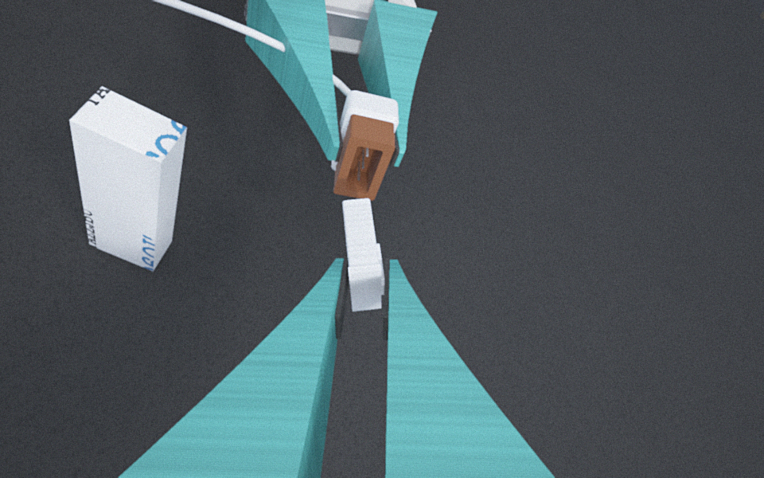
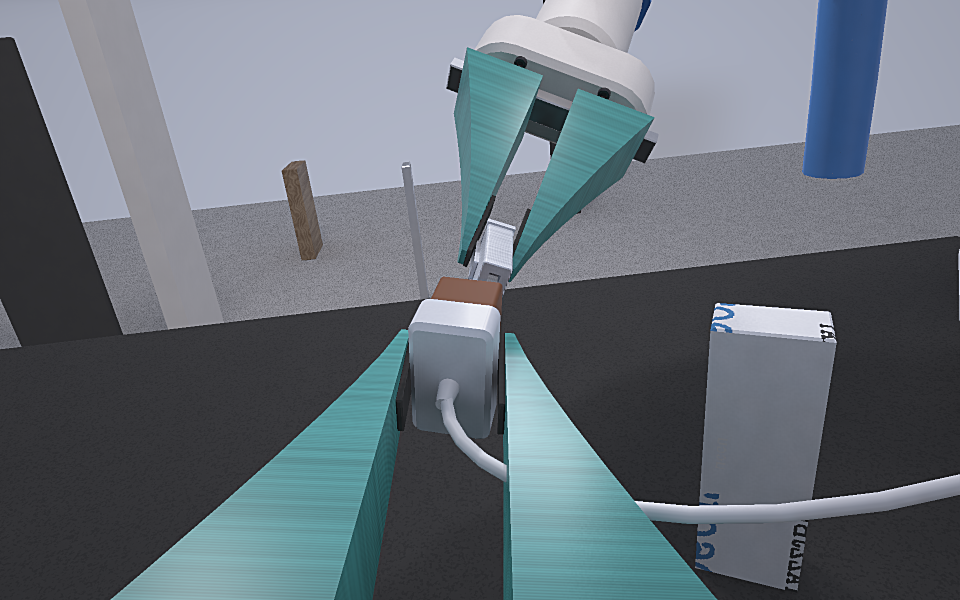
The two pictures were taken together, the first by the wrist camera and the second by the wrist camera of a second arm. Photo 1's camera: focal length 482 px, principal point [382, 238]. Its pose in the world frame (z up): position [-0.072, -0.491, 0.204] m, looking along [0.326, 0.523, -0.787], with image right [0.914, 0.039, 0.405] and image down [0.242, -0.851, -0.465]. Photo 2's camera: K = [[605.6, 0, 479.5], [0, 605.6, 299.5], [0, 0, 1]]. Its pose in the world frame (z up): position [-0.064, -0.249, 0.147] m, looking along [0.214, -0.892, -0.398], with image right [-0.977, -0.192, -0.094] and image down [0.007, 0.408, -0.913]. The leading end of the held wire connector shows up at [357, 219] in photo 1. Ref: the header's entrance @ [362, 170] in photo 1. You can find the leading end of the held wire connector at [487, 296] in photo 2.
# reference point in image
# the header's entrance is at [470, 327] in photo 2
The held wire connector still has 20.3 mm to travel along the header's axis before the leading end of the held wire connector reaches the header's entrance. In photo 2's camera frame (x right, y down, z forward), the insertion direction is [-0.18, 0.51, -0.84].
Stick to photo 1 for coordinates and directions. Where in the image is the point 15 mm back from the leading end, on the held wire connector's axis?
[361, 257]
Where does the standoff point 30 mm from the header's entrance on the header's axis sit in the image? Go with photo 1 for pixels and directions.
[361, 238]
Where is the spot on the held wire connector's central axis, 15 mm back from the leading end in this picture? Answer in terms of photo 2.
[489, 271]
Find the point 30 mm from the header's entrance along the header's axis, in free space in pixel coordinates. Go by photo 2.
[490, 271]
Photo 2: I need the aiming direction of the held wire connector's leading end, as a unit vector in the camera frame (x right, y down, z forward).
[-0.06, 0.52, -0.85]
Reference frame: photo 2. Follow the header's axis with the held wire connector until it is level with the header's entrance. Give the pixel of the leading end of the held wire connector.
[473, 336]
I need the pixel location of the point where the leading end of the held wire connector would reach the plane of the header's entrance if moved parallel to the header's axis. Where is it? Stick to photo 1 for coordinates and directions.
[358, 175]
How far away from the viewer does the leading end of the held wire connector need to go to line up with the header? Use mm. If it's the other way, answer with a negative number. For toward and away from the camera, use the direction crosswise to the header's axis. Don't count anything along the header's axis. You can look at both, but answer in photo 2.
-2.4
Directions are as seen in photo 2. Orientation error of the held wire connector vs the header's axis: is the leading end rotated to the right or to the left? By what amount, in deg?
7 degrees right
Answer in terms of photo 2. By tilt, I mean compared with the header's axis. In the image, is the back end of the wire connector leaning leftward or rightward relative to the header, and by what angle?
Leftward, 7°
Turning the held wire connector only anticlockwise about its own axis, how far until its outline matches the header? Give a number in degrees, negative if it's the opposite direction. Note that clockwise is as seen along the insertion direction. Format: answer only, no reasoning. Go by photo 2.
-16
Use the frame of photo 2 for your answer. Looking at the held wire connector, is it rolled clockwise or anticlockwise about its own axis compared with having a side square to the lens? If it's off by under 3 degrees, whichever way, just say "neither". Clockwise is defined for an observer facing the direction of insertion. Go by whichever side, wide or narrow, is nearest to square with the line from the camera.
anticlockwise
